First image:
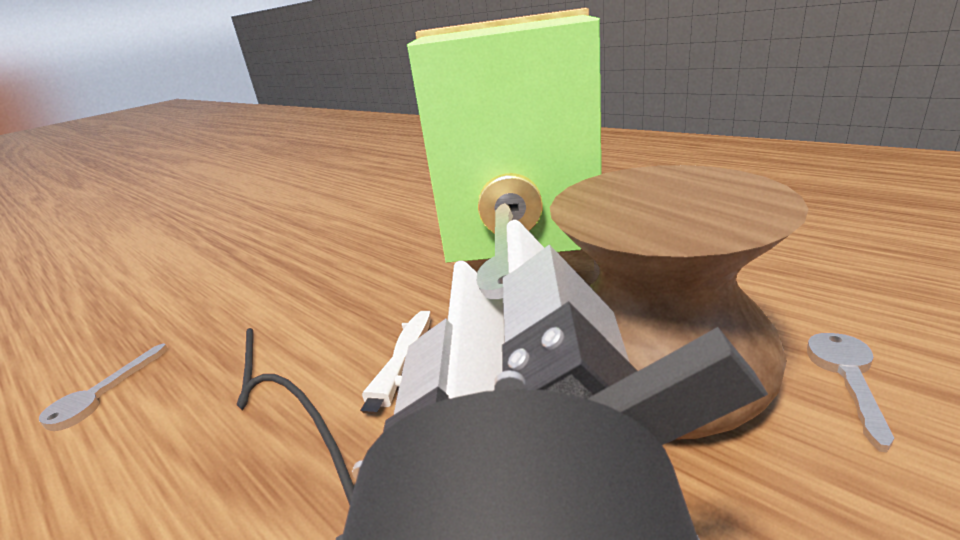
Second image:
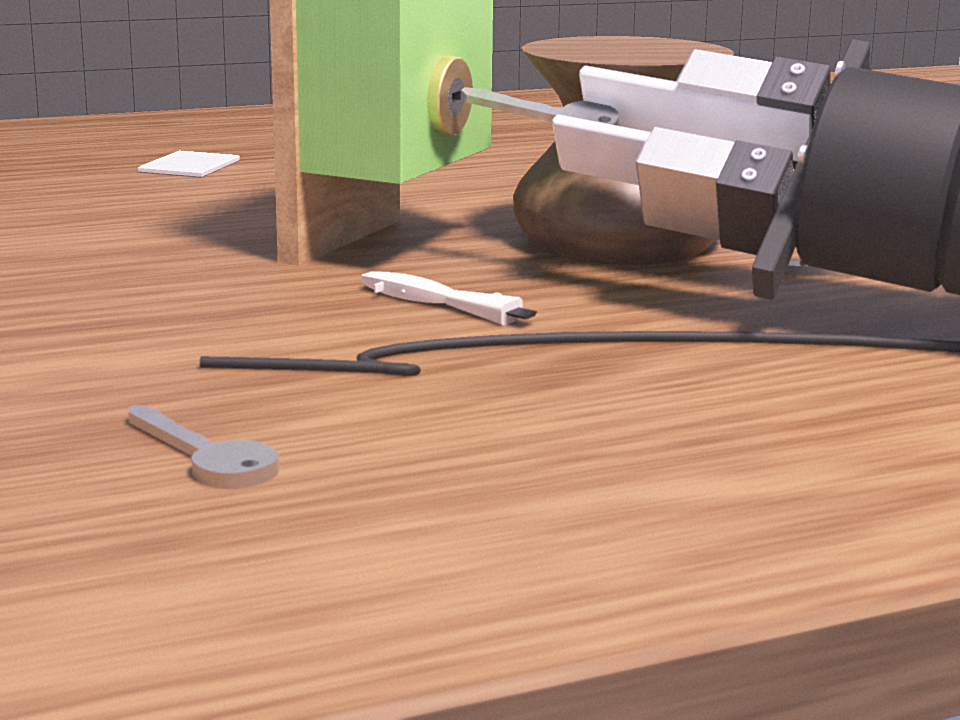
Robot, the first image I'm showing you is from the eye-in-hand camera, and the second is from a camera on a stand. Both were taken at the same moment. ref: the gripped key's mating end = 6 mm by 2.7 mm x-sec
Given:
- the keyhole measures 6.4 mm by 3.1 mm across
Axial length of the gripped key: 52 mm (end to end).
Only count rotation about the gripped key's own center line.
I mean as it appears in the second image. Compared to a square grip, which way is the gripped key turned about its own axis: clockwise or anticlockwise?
Clockwise
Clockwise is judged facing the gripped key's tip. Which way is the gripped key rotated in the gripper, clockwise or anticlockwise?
Anticlockwise
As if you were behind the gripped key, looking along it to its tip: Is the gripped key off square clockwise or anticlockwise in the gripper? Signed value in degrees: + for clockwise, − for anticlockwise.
+17
